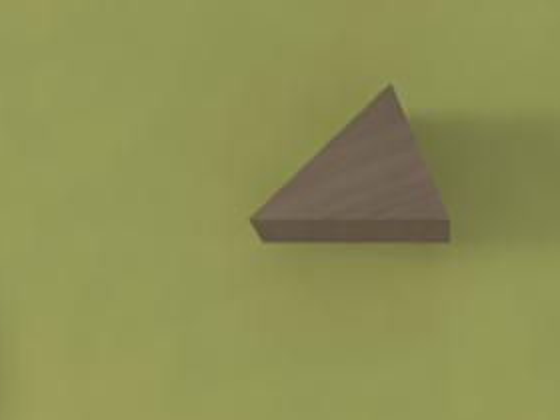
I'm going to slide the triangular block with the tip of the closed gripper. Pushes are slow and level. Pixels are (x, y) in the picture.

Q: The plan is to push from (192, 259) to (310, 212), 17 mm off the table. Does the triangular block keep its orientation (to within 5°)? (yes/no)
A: yes

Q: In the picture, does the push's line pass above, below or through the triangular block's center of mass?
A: Through it

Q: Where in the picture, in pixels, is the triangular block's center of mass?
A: (366, 186)

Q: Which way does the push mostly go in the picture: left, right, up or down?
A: right
